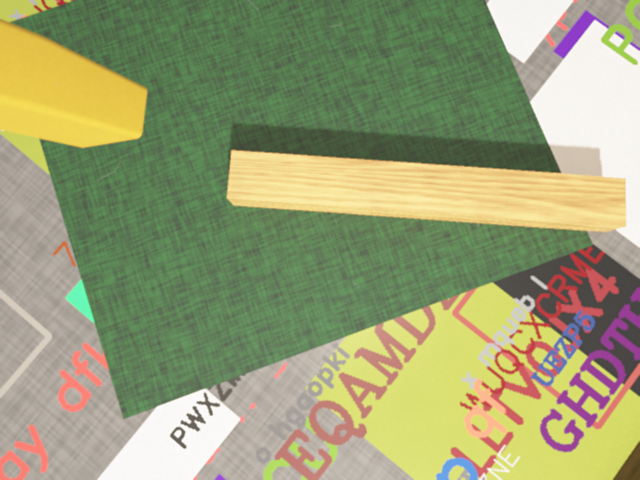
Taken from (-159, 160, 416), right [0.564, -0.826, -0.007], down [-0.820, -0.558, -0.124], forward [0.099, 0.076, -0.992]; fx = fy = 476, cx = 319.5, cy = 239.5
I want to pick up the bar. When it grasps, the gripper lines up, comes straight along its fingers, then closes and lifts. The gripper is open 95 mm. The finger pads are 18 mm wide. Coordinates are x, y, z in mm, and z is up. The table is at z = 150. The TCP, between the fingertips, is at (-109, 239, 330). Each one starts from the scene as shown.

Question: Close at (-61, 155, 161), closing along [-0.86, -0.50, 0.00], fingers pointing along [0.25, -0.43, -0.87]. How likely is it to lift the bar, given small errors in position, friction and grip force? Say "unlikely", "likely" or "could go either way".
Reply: likely

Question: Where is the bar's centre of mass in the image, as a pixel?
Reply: (422, 192)

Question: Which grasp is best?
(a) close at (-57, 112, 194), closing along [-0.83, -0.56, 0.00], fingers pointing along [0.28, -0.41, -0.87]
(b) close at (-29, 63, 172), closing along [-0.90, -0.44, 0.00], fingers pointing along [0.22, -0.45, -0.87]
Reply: (b)

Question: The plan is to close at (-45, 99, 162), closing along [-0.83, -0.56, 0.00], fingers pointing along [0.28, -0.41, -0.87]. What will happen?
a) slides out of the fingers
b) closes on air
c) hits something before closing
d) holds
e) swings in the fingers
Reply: d
